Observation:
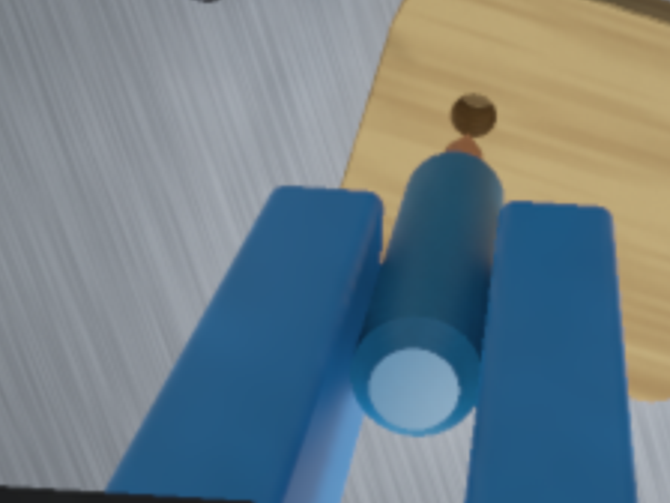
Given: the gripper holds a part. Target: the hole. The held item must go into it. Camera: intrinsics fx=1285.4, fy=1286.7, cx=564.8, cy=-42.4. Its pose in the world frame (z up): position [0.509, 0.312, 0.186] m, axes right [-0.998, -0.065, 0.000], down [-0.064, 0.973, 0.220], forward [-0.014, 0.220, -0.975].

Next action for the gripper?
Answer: It's lined up and straight, so push it straight in.

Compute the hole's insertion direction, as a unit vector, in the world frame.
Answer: [0.00, 0.00, -1.00]

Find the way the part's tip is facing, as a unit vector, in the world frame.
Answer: [0.00, 0.00, -1.00]

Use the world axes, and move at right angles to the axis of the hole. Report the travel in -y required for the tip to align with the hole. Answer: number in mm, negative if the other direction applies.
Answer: -0.1

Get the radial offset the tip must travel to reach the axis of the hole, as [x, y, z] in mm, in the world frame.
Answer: [-0.2, 0.1, 0.0]

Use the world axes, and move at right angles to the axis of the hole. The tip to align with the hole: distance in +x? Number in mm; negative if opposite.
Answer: -0.2

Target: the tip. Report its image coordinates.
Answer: (467, 136)

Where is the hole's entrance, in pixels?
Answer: (473, 115)

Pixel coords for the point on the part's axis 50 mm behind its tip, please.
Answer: (428, 321)

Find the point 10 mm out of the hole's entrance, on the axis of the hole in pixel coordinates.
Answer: (468, 141)

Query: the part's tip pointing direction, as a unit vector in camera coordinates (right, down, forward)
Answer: [0.00, -0.22, 0.98]

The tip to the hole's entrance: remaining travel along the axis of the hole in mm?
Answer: 8.5 mm

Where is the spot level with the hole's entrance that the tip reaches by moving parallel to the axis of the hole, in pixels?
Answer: (472, 115)

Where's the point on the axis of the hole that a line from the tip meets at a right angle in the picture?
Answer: (469, 137)
